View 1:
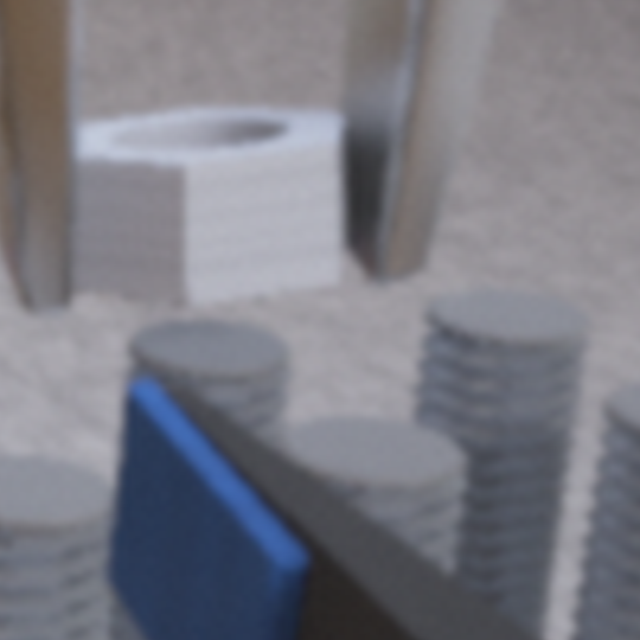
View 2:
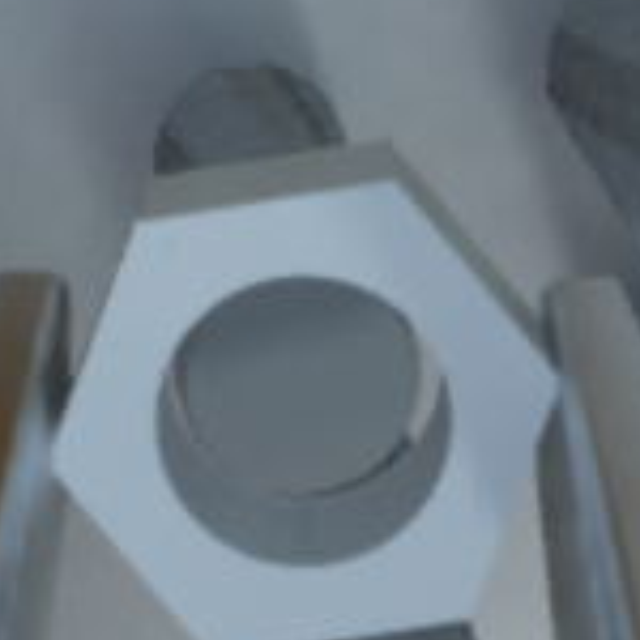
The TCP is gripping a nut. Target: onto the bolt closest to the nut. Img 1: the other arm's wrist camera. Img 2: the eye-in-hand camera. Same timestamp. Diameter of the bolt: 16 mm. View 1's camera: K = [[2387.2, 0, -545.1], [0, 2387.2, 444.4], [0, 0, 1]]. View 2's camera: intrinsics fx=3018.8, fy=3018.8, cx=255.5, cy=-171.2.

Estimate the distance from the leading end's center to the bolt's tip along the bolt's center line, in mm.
6.2

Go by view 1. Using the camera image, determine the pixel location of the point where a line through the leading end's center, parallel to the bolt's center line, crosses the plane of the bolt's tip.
x=197, y=330

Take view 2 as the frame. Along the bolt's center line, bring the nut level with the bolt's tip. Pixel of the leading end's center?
x=296, y=328

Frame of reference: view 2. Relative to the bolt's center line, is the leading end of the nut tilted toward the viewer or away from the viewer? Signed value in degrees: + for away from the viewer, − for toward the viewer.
6.2

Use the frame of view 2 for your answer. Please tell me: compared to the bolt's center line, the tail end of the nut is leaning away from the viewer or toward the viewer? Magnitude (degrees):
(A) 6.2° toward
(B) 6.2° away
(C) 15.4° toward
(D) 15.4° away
A

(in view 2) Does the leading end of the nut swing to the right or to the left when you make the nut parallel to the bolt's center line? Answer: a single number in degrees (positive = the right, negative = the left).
-3.4

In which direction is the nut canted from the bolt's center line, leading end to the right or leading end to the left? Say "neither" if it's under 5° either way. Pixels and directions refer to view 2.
neither

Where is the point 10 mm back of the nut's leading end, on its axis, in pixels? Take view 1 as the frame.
x=200, y=170

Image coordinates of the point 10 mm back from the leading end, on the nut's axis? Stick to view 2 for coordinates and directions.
x=303, y=405

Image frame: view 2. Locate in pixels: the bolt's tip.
x=300, y=381

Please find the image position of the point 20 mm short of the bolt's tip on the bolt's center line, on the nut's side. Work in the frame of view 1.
x=228, y=142

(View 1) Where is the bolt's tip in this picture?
x=210, y=342

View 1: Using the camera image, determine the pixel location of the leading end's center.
x=202, y=271

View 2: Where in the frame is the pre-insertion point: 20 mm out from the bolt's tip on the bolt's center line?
x=327, y=504

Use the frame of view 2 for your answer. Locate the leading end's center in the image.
x=303, y=361

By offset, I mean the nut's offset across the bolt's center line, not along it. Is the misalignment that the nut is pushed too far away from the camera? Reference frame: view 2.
No

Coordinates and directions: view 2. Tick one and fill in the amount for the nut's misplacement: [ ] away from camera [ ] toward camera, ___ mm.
Toward camera, 3.5 mm

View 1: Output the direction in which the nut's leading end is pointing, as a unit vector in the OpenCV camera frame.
[0.11, 0.95, 0.28]
